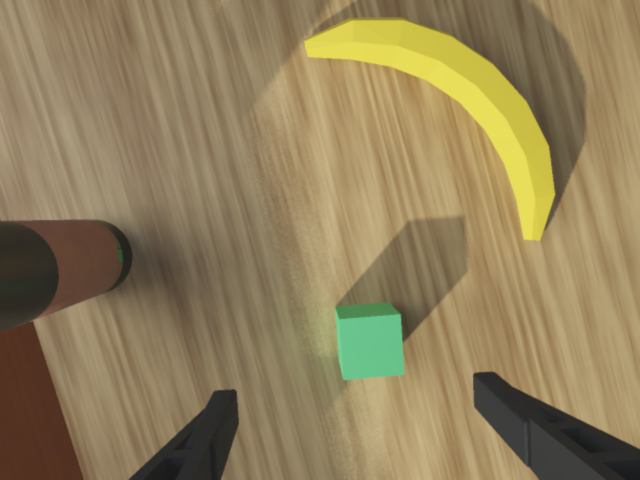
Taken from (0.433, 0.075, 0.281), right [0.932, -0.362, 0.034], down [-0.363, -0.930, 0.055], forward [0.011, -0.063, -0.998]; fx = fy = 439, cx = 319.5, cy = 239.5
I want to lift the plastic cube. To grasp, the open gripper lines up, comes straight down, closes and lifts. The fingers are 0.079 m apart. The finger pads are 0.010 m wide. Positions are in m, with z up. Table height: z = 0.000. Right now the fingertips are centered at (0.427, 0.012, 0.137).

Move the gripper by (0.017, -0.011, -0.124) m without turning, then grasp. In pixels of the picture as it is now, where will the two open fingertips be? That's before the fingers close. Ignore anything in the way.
(300, 325) and (427, 316)

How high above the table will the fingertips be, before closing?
0.013 m

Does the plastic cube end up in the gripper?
Yes.

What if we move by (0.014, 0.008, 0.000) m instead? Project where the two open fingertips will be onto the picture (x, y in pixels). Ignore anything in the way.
(268, 368) and (503, 352)

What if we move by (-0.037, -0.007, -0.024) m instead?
(165, 432) and (368, 418)

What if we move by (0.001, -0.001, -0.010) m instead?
(246, 397) and (466, 382)

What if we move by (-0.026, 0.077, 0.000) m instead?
(74, 219) and (319, 205)
